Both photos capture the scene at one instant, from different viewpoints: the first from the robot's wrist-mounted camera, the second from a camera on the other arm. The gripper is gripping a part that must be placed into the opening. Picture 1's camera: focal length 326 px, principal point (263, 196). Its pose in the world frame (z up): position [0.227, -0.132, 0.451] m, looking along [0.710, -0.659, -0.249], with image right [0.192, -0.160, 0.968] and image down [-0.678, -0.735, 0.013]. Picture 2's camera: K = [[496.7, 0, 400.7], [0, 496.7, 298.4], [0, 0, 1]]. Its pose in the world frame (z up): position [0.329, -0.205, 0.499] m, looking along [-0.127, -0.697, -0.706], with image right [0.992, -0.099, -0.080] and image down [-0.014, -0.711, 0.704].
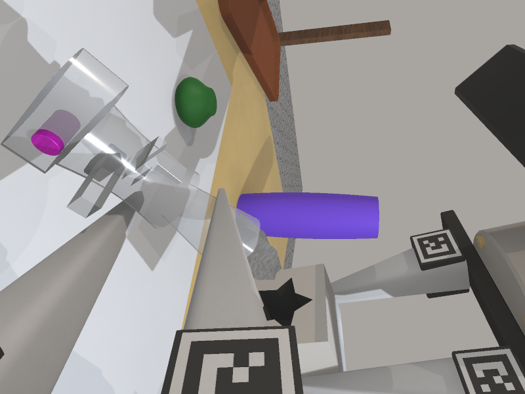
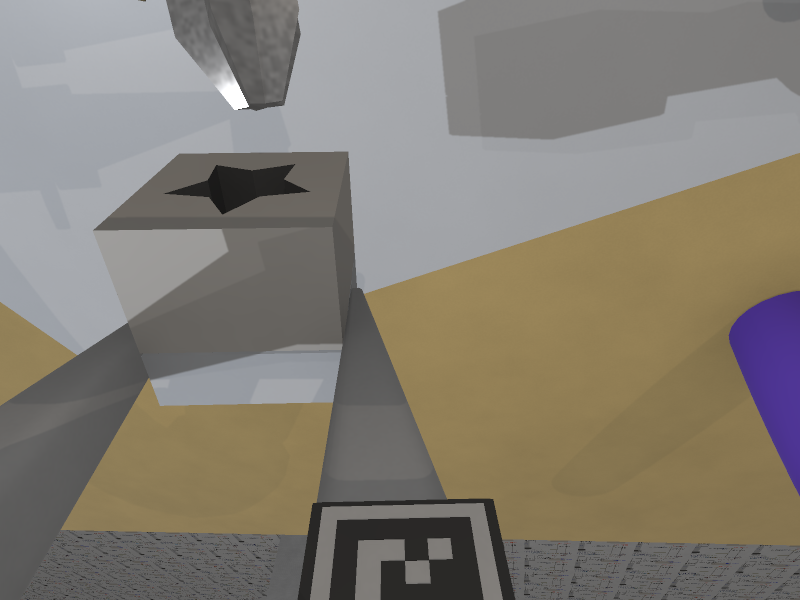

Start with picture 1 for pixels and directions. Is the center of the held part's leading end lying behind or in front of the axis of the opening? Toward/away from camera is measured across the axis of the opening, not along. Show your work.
Picture 1: tip at (273, 270), opening at (280, 303)
Picture 2: tip at (261, 106), opening at (242, 184)
Let g be the gap along the axis, d the offset away from picture 1's camera, and s the offset to the right in picture 1
s ≈ 2.9 mm
In picture 1 it looks 12.0 mm out along the axis: 0.64 g + 0.77 d - 0.01 s = 12.0
In picture 2 it looks 11.6 mm out along the axis: 0.94 g + 0.05 d - 0.33 s = 11.6
Solving: g = 13.1 mm, d = 4.7 mm
So: behind

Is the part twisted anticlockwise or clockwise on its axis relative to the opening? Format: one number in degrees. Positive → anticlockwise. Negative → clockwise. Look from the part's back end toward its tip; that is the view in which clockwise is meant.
-8

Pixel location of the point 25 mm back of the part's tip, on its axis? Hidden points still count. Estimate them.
(228, 238)

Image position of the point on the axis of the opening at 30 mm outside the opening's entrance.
(254, 251)

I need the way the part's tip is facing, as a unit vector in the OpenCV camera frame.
[0.63, 0.57, 0.53]

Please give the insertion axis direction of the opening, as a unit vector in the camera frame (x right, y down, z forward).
[0.33, 0.77, 0.54]

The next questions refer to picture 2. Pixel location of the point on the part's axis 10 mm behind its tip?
(247, 38)

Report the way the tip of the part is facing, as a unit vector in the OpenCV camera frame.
[0.16, 0.96, 0.25]

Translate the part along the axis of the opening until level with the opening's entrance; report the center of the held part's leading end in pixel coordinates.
(273, 185)

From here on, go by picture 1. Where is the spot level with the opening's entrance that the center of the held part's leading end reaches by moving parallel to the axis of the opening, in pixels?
(283, 291)

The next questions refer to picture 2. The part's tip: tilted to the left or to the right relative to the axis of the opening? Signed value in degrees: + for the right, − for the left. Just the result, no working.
3
